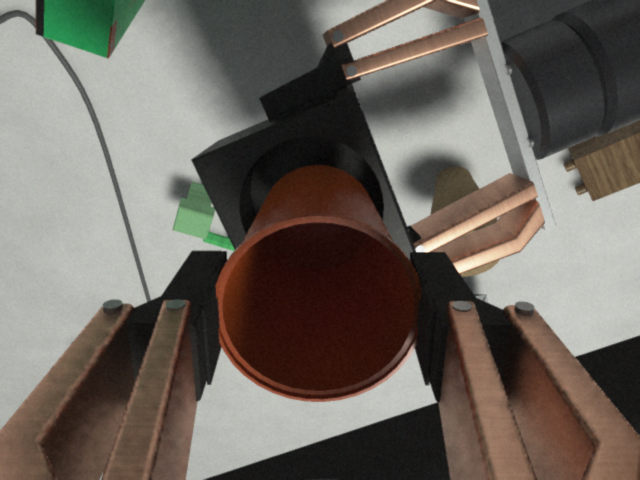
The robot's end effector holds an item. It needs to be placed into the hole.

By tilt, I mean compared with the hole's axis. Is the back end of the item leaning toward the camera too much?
No

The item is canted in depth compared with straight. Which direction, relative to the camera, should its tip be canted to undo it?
Away from the camera

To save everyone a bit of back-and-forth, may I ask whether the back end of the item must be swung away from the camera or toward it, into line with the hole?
Toward

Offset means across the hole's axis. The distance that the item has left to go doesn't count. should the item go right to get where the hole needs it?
no

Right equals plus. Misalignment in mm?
3 mm

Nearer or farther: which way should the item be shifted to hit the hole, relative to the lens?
Nearer

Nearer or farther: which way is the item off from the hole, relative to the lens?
Farther

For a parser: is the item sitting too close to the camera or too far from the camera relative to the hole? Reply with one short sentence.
It is too far from the camera.

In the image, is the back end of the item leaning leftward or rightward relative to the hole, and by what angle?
Rightward, 3°
